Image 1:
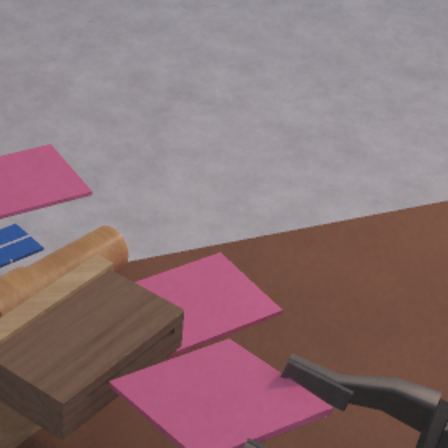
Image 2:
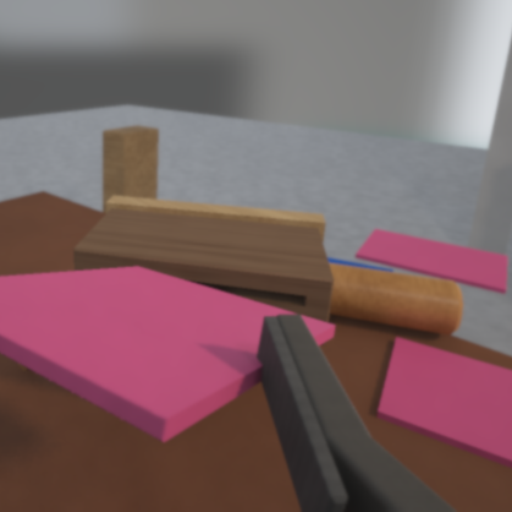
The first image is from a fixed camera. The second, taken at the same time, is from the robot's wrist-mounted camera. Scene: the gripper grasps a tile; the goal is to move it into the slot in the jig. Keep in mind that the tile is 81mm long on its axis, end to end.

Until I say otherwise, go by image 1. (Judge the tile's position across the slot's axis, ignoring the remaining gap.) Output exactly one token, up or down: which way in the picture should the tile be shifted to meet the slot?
down
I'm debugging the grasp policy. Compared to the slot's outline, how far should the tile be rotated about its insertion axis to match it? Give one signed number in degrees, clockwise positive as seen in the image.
-2°
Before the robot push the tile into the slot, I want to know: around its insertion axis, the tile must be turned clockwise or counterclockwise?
Counterclockwise
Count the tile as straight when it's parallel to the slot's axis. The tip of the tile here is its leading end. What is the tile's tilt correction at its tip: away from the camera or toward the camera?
The tip needs 28° toward the camera.
